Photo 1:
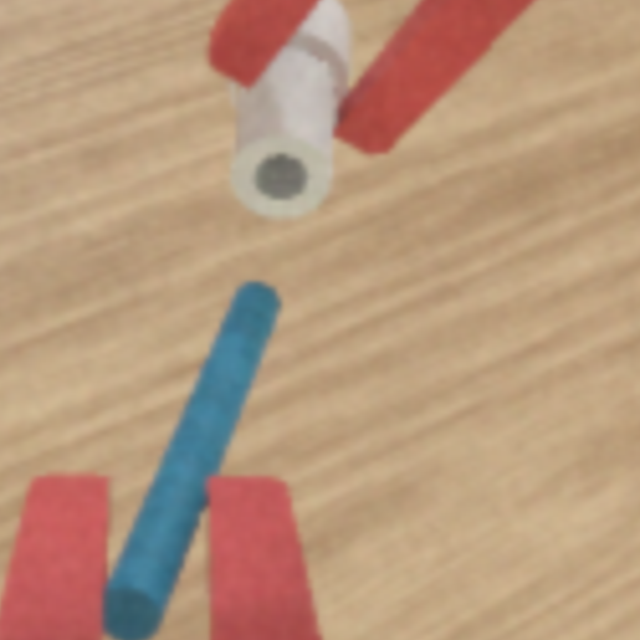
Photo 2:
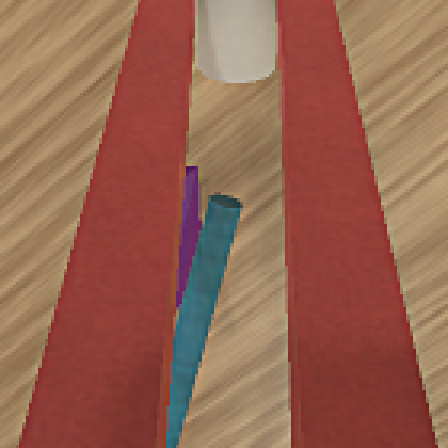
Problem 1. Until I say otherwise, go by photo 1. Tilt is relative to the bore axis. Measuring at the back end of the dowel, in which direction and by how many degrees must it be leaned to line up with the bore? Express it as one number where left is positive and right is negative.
-7°

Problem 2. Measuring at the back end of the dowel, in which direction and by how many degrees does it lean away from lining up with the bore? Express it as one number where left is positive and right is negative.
+7°

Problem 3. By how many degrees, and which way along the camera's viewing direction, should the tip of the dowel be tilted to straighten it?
17° toward the camera

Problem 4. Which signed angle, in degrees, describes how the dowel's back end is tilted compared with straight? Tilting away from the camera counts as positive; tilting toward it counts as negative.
-17°

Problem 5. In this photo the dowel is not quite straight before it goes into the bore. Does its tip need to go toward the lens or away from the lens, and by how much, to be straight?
Toward the lens, 17°

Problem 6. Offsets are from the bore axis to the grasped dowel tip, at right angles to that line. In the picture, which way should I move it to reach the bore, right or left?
right

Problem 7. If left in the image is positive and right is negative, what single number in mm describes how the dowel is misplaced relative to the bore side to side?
+1.5 mm

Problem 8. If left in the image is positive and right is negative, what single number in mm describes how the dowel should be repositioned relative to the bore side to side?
-1.5 mm
